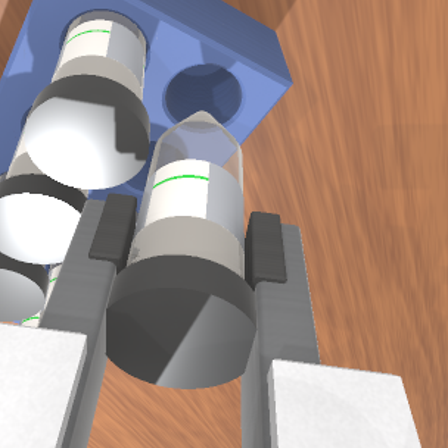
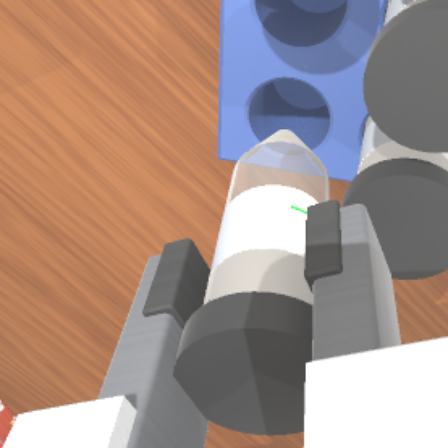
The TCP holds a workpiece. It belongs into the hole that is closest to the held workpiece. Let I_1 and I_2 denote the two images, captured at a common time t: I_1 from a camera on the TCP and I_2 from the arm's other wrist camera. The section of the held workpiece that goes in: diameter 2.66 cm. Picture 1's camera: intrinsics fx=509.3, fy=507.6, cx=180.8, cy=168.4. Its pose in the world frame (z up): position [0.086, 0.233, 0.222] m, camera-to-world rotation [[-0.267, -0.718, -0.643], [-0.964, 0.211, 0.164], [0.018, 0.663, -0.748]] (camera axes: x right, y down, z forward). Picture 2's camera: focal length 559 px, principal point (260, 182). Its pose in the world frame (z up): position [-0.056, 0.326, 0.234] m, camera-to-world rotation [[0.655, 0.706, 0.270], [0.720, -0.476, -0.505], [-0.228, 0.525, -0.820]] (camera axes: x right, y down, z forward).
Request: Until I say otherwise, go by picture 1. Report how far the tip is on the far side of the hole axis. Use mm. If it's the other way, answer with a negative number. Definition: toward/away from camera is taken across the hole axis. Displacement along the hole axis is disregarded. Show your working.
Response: Picture 1: tip at (202, 119), hole at (203, 100)
Picture 2: tip at (284, 138), hole at (287, 120)
Let g be the gap along the axis, d the offset away from picture 1's camera, and s the offset to the right in picture 1
s ≈ -1.2 mm
In picture 1 it looks 6.4 mm out along the axis: 0.56 g + 0.83 d = 6.4
In picture 2 it looks 5.6 mm out along the axis: 0.47 g - 0.54 d + 0.7 s = 5.6
Solving: g = 12.7 mm, d = -0.9 mm
Answer: -0.9

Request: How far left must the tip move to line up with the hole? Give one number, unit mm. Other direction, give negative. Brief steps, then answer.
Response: Tip at (202, 119), hole at (203, 100)
Gap along the axis ≈ 12.7 mm
Pushed straight in, it lands at (200, 98)
Its miss has a component of 3.3 px left
Scale that way ≈ 2.82 px/mm
Offset = 3.3 / 2.82 = 1.2 mm
Answer: -1.2

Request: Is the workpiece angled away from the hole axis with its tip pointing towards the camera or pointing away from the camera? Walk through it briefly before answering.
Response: If it were straight, the workpiece would be seen about 36° from end-on
It's seen about 30° from end-on
Its tail end leans 36 - 30 = 6° towards the camera, so its tip points away from the camera
Answer: away

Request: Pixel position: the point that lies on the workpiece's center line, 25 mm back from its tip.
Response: (197, 161)

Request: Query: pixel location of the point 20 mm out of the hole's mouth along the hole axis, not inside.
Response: (206, 134)

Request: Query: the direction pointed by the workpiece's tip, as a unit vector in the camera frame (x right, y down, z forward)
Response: [0.09, -0.58, 0.81]

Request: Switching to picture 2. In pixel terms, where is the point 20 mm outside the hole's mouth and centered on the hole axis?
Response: (275, 149)

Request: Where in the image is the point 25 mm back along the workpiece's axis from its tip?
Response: (279, 185)

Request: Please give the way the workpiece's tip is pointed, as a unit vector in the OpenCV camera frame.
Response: [0.09, -0.58, 0.81]

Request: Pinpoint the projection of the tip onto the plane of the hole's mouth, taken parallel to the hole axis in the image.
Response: (292, 120)
